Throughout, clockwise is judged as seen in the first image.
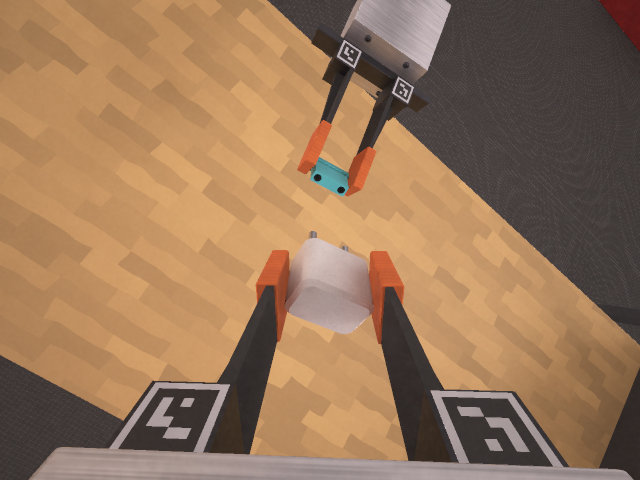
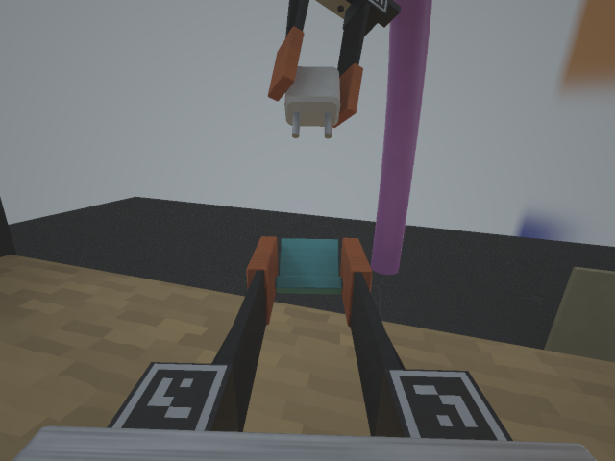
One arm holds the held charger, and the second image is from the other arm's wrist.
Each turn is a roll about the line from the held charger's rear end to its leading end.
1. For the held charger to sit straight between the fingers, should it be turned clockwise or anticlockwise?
Anticlockwise
